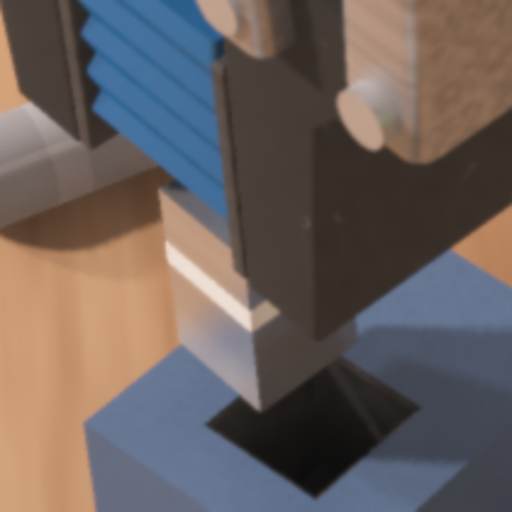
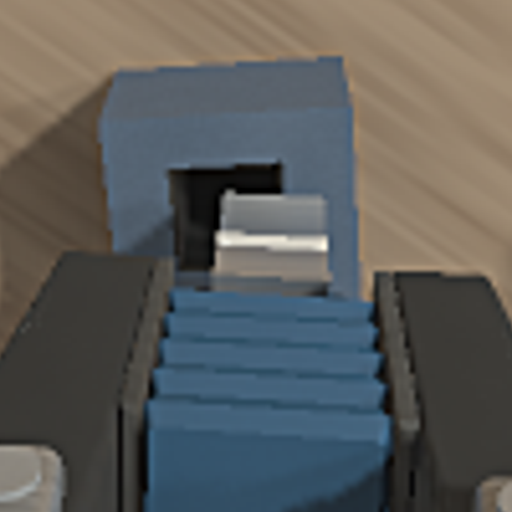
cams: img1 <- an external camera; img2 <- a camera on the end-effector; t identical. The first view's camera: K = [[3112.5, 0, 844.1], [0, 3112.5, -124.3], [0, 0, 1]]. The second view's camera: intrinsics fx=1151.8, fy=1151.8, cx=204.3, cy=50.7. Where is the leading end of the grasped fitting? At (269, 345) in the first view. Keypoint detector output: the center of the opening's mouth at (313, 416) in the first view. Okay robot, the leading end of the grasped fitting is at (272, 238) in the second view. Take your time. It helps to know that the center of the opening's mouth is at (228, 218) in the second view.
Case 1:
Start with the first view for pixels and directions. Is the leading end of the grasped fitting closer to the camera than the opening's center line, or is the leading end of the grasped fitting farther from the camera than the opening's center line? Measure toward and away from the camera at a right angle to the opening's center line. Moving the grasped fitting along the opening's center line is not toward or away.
Farther
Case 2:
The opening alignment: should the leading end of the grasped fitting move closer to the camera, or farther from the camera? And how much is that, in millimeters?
Closer, 3.6 mm
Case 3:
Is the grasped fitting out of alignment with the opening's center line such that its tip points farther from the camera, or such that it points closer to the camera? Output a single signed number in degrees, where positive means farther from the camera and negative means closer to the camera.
+2.5
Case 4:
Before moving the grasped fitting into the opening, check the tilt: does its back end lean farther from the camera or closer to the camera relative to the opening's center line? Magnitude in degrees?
Closer, 2.5°
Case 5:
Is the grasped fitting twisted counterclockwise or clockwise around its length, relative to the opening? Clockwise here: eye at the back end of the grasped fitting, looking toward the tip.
Clockwise
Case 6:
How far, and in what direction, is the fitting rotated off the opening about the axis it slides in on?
6.2 degrees clockwise
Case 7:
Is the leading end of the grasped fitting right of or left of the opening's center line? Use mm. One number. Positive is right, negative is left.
-3.3
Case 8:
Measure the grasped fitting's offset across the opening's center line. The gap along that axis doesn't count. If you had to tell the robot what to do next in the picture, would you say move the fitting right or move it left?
I'd say move it right.
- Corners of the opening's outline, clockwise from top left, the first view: (211, 424), (310, 341), (414, 408), (316, 494)
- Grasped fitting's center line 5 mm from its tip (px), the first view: (265, 308)
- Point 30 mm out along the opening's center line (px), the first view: (295, 169)
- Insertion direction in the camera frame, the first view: [-0.06, 0.77, 0.63]
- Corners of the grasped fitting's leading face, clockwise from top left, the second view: (227, 193), (321, 198), (315, 283), (224, 277)
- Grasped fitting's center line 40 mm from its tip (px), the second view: (263, 459)
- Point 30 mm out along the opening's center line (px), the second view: (220, 365)
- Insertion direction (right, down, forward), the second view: [0.05, -0.31, 0.95]
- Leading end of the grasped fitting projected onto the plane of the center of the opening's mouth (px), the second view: (271, 216)
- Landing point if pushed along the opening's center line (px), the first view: (272, 388)
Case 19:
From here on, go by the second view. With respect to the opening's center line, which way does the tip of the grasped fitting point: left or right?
Right
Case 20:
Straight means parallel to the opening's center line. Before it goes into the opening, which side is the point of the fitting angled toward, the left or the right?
It's angled toward the right.
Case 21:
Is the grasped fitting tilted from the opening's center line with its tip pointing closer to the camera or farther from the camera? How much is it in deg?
Farther, 2.0°
